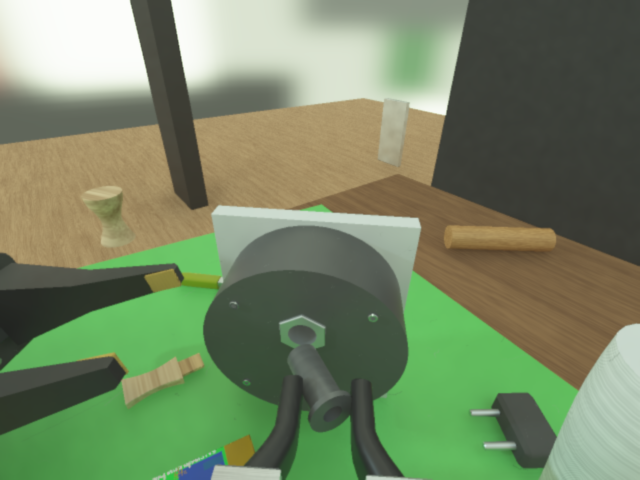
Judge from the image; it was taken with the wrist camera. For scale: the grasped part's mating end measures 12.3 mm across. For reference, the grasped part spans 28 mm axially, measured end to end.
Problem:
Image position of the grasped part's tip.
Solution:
(301, 356)
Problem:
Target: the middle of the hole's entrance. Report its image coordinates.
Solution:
(302, 335)
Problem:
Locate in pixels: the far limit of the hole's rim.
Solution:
(300, 344)
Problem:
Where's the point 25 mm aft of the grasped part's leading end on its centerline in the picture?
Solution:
(329, 407)
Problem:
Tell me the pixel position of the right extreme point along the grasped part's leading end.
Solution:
(315, 353)
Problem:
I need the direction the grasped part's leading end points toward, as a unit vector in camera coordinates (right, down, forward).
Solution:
[-0.42, -0.42, 0.80]
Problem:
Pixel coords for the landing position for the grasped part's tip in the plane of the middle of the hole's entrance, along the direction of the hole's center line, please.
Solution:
(305, 334)
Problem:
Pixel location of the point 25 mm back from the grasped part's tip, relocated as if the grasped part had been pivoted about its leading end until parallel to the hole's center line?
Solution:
(290, 416)
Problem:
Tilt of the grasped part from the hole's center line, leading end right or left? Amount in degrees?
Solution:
Left, 30°
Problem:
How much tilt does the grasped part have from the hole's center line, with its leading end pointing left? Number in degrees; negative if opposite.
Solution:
30
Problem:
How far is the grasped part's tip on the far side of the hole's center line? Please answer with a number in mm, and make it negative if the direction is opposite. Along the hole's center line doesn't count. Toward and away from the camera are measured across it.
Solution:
-1
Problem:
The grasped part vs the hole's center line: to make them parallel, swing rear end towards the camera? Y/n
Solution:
No
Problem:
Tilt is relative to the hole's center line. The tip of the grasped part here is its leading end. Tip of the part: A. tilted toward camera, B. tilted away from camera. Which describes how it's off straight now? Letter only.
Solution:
B
